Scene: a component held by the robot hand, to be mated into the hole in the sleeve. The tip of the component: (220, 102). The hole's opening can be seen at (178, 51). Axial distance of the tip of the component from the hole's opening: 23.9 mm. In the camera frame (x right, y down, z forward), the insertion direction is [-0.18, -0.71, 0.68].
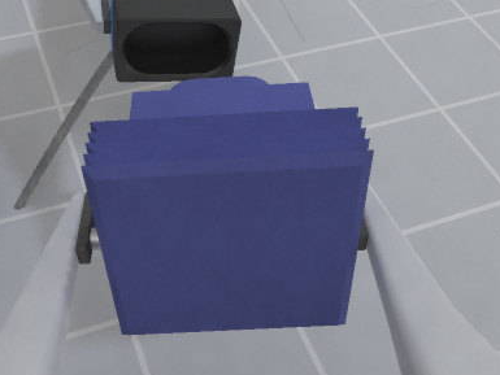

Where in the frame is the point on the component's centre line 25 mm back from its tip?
(224, 163)
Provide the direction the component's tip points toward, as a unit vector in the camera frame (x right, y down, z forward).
[-0.02, -0.68, 0.74]
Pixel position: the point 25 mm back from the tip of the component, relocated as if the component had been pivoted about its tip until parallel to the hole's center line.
(241, 167)
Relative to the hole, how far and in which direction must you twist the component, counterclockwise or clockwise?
Twist it 9° clockwise.
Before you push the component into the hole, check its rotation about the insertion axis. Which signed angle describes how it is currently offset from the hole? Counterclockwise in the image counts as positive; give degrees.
+9°
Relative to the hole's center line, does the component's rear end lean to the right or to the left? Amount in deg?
8° left
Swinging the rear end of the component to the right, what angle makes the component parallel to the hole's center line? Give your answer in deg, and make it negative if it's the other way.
8
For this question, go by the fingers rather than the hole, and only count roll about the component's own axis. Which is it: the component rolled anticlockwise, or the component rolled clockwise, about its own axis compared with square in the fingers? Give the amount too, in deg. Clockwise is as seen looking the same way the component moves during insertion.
0°
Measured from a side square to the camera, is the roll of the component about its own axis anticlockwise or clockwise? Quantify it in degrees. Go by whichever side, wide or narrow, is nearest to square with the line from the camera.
1° clockwise
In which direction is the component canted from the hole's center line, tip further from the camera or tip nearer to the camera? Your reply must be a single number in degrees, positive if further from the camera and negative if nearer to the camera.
6
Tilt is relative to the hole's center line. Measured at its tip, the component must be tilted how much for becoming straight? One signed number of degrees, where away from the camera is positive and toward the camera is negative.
-6°
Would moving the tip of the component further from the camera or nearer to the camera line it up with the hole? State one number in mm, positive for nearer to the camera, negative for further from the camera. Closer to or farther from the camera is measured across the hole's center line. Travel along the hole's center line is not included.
3
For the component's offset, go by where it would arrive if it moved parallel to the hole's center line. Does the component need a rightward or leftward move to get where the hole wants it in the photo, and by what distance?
Leftward, 7 mm
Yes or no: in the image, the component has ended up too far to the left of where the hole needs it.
No
